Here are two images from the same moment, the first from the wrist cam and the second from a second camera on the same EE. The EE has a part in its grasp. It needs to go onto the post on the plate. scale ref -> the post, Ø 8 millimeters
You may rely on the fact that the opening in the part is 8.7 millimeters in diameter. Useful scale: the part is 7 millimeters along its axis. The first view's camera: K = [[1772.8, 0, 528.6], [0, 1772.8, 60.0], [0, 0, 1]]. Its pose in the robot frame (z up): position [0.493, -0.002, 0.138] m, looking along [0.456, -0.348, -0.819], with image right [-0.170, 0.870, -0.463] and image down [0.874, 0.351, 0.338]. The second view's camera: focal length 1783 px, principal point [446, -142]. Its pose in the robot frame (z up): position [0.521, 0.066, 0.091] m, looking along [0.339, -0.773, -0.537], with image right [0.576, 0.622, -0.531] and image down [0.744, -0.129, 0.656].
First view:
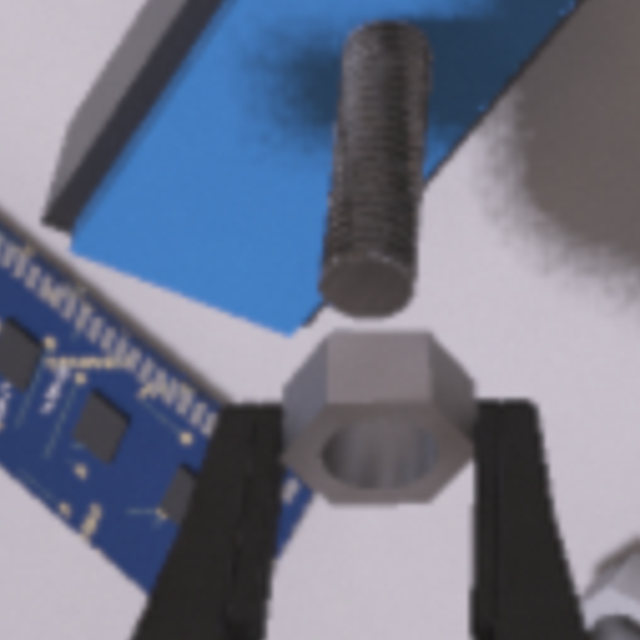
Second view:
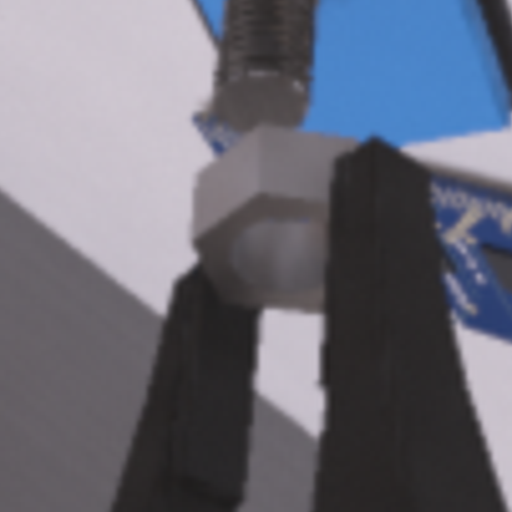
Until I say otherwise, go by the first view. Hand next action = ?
Tilt the part's tail end 4° left, pivoting on its leading end. Move the part 2 mm left and 3 mm towards the camera. Then push it straight on.
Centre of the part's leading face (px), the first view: [379, 381]
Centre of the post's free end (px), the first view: [366, 290]
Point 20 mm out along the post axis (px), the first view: [346, 508]
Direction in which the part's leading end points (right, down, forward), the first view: [-0.07, -0.67, 0.74]
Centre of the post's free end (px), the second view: [260, 108]
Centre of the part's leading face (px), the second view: [291, 184]
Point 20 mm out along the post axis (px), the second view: [237, 326]
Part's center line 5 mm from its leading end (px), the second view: [290, 236]
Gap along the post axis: 7 mm
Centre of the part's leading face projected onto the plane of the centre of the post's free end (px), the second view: [297, 115]
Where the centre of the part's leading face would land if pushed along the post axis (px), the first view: [385, 313]
